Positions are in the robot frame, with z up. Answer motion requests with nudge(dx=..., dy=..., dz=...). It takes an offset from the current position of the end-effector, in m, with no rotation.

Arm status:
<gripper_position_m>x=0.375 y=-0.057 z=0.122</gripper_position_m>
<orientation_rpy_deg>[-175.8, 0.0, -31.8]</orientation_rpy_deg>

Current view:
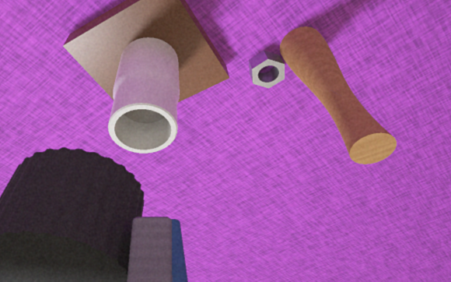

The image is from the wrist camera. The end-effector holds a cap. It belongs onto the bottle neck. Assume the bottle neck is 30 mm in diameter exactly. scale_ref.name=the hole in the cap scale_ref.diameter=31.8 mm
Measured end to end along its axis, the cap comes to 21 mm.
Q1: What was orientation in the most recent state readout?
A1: [-175.8, 0.0, -31.8]
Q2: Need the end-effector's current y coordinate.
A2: -0.057
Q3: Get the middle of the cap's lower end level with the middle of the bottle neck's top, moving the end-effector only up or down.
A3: nudge(dx=0.000, dy=0.000, dz=-0.042)
